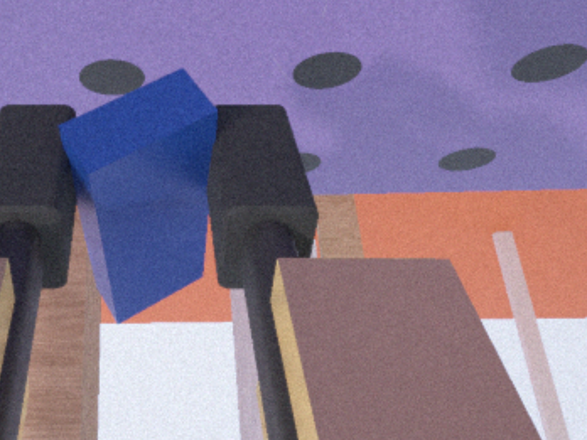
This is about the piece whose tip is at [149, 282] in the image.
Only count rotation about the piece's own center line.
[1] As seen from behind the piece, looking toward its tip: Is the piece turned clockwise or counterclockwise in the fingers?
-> counterclockwise
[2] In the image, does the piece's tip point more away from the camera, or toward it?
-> away
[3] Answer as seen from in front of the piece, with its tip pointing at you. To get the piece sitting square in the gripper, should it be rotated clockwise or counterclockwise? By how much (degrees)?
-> counterclockwise, 30°
